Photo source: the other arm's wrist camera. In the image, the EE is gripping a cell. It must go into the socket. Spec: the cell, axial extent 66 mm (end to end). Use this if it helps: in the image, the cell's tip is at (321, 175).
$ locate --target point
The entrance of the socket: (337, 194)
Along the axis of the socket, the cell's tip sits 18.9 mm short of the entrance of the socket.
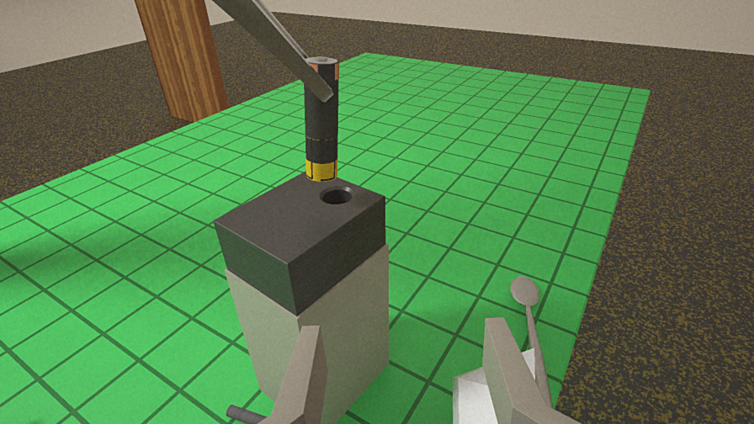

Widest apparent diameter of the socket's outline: 30 px
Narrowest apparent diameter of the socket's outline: 15 px
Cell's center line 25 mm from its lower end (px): (321, 134)
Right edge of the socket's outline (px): (351, 193)
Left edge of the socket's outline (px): (322, 196)
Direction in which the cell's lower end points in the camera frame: [-0.06, 0.86, 0.51]
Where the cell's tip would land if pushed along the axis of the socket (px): (324, 202)
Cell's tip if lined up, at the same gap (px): (334, 168)

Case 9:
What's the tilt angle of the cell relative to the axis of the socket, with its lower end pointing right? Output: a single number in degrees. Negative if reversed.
-5

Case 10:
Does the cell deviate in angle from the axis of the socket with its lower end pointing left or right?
Left

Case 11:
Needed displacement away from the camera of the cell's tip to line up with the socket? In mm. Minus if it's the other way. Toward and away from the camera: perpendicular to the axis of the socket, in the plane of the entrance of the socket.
8

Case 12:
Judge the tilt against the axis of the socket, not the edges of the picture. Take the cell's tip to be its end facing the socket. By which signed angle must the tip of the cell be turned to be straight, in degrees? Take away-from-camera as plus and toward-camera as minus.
+3°

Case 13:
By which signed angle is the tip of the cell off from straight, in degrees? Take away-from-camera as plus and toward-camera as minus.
-3°
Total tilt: 6°
